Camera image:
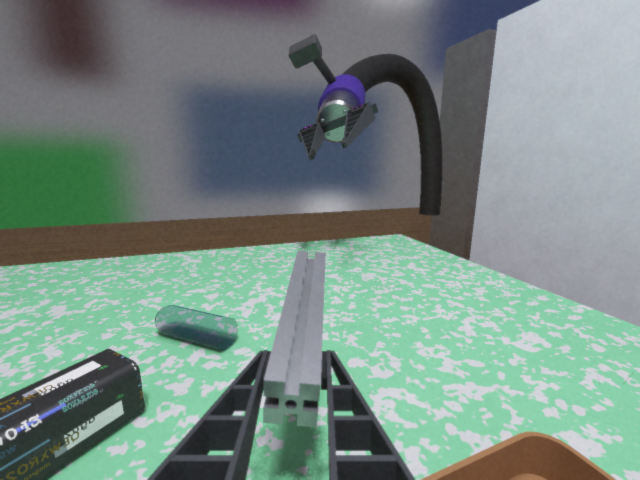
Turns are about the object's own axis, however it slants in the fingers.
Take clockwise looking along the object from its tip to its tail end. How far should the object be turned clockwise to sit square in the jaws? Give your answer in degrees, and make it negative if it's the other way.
+4

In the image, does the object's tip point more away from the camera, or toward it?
away
